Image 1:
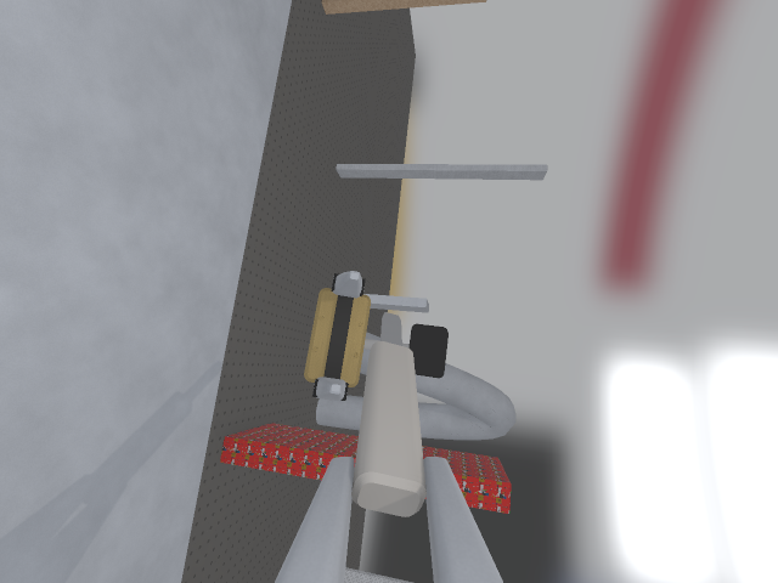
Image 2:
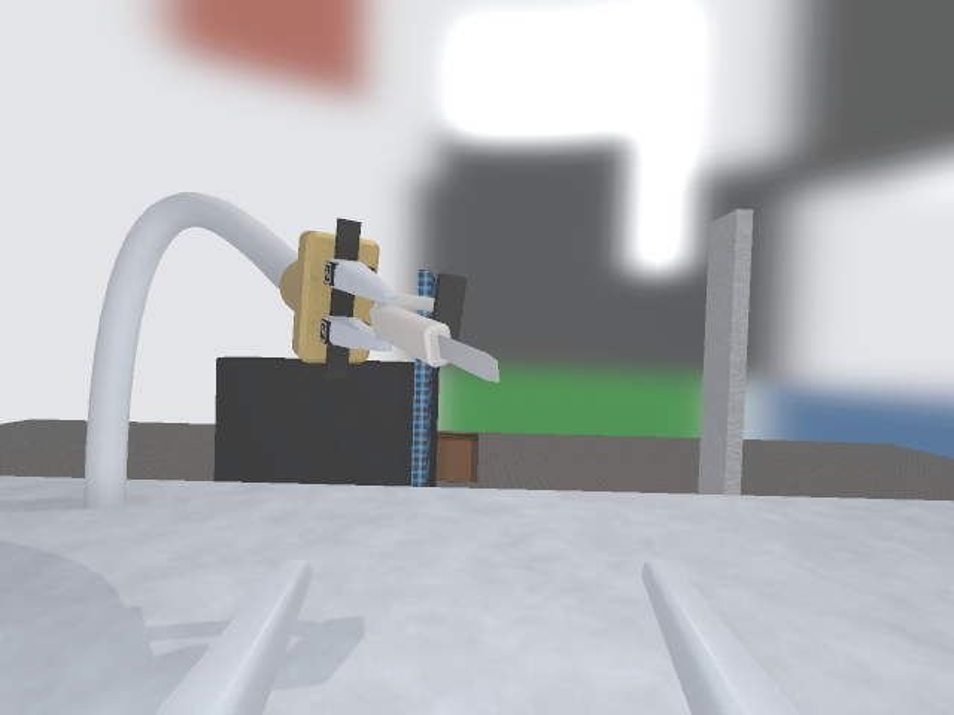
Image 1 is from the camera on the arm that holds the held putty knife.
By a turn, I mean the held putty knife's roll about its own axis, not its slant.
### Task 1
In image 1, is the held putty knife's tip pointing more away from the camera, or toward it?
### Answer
away

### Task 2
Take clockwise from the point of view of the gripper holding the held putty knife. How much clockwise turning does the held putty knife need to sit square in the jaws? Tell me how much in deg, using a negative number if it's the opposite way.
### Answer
-16

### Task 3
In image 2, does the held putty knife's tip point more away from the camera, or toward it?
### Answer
toward

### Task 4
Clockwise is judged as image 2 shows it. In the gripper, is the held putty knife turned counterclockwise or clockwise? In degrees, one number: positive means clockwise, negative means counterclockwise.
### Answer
-16
